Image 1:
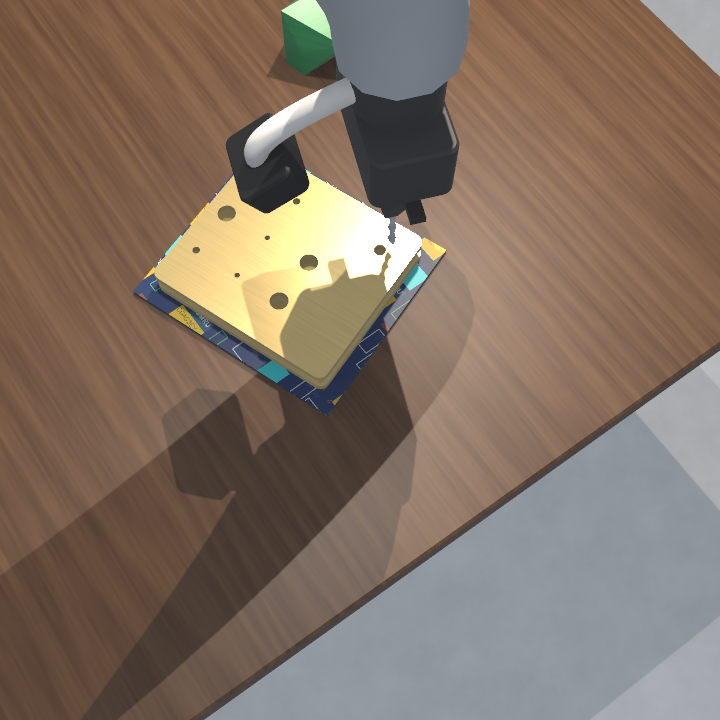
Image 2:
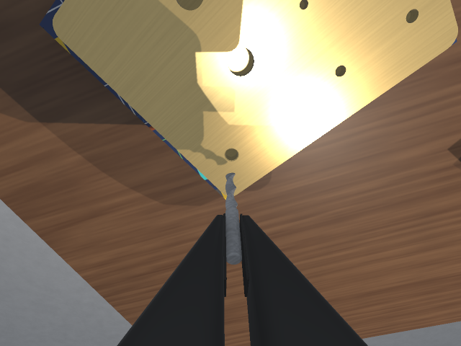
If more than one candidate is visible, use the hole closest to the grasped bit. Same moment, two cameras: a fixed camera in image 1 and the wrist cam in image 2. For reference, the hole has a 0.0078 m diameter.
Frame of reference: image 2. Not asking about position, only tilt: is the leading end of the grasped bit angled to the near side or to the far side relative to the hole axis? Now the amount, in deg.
1° to the far side
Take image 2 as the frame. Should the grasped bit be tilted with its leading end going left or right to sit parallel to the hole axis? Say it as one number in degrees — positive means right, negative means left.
0
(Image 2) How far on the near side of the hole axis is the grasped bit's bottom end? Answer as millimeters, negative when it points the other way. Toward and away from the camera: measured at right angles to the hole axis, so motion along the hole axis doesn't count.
-8.0
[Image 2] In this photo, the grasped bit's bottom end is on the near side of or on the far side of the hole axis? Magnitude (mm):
8.0 mm to the far side
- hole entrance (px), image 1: (379, 249)
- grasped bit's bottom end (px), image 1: (391, 240)
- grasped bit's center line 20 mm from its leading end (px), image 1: (391, 226)
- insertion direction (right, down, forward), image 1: [0.00, 0.38, 0.92]
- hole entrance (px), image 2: (231, 154)
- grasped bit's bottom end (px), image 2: (230, 175)
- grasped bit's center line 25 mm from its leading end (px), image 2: (231, 199)
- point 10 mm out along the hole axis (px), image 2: (232, 162)
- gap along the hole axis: 10.5 mm
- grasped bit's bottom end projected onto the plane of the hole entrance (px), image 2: (230, 166)
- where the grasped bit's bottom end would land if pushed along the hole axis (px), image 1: (391, 248)
